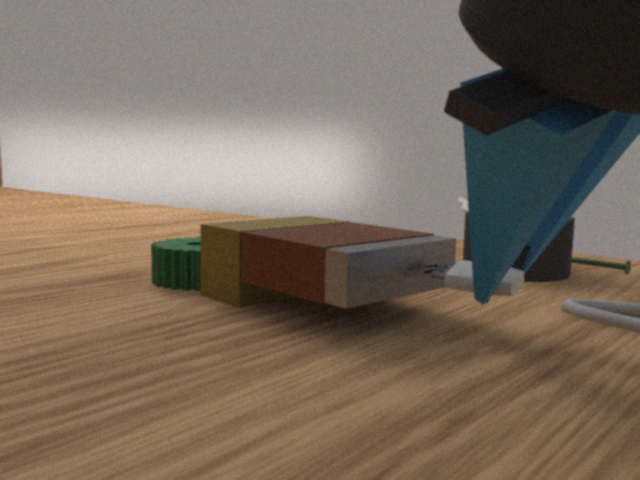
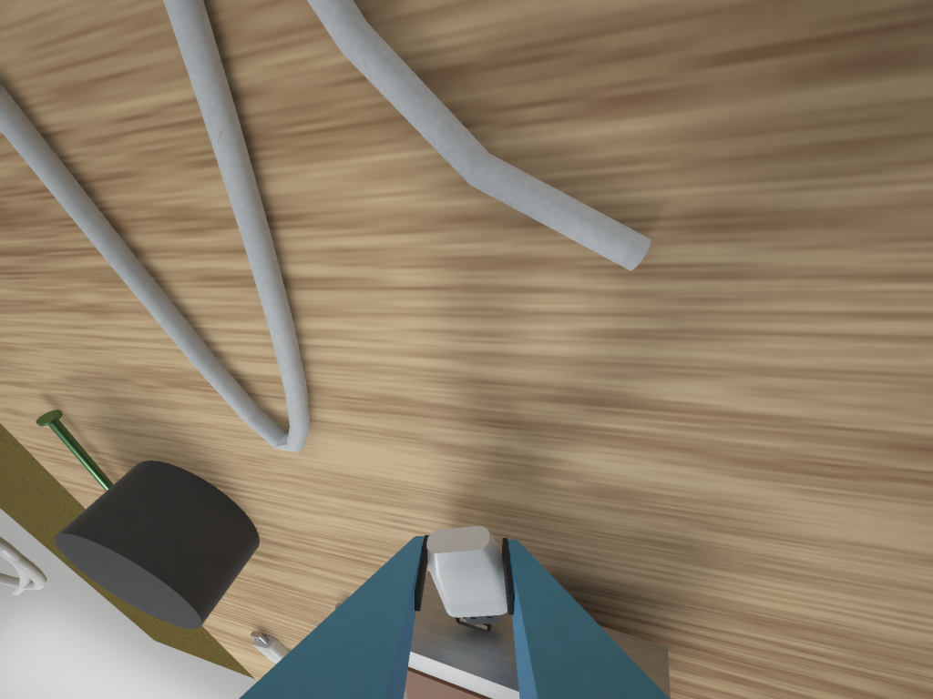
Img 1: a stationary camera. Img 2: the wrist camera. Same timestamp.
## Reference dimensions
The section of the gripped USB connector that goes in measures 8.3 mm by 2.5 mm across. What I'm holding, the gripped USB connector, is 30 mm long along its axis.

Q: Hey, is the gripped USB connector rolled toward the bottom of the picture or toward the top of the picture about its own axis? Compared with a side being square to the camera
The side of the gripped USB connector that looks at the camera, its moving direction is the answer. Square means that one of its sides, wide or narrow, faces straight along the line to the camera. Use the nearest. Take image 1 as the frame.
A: Down

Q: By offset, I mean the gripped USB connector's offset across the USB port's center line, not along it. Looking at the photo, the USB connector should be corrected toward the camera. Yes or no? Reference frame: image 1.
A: No

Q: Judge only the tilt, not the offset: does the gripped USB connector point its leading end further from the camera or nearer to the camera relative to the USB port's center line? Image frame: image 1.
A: Nearer

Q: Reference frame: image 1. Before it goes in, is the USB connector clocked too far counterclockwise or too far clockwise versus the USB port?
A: counterclockwise

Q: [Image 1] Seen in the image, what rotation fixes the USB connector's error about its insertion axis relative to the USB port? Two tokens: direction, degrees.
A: clockwise 16

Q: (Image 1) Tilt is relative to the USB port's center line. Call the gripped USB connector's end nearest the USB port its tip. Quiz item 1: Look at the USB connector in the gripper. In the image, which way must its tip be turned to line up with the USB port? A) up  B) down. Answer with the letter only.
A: A
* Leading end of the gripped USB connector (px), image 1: (435, 271)
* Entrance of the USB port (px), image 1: (430, 269)
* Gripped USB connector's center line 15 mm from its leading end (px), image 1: (475, 277)
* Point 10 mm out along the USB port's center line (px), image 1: (453, 273)
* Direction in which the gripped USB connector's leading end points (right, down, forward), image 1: [-0.81, -0.11, 0.57]
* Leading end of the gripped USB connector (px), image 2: (484, 618)
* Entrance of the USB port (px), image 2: (473, 621)
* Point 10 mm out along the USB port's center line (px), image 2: (473, 602)
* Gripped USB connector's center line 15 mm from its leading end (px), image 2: (472, 582)
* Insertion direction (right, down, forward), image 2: [0.01, 0.81, 0.59]
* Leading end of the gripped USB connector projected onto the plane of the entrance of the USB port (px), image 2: (483, 626)
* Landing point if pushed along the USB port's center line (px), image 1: (426, 269)
